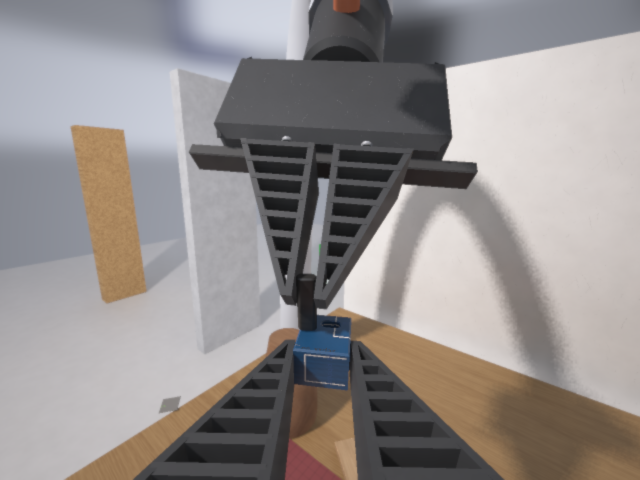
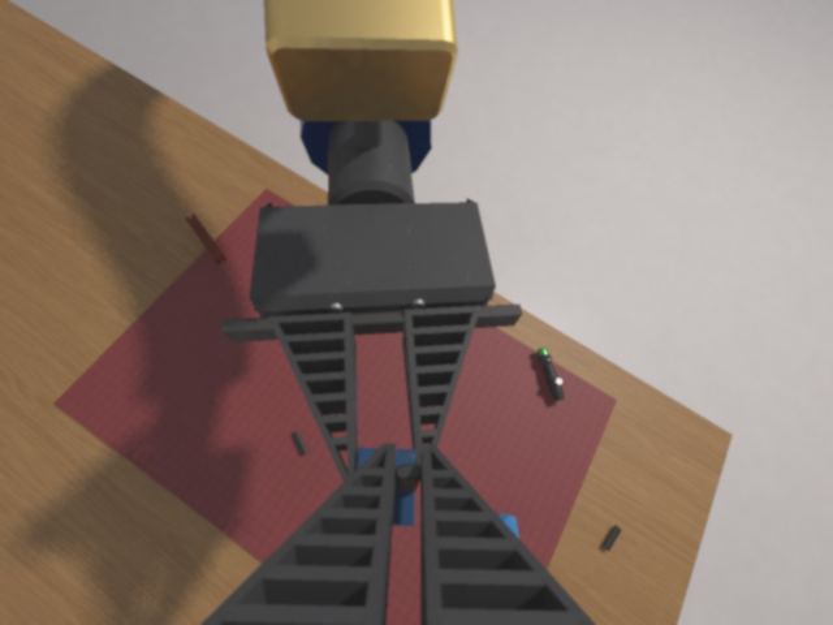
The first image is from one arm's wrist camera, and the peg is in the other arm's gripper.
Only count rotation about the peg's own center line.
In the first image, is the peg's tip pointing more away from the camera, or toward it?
away
